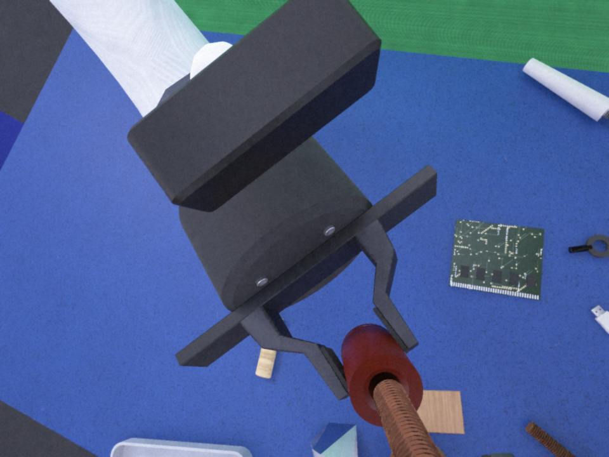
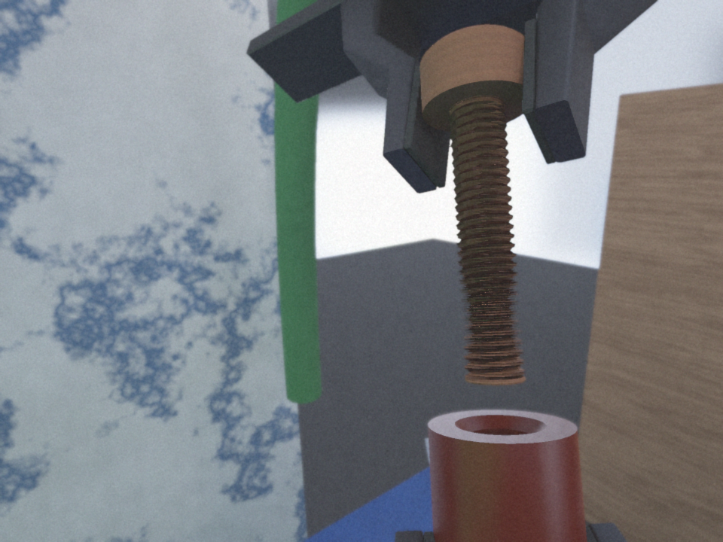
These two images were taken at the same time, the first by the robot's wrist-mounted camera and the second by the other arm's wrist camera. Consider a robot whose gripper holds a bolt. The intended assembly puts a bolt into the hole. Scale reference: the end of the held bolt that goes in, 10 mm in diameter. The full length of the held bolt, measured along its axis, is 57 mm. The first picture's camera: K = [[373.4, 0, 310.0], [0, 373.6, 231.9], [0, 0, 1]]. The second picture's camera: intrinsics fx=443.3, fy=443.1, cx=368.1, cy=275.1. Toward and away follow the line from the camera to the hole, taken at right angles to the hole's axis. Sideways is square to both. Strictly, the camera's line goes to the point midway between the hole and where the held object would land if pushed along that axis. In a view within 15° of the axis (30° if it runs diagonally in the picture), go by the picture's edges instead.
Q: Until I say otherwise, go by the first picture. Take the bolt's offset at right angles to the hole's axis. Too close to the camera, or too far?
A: Too close.
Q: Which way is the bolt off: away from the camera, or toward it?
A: toward
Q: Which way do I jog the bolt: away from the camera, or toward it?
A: away
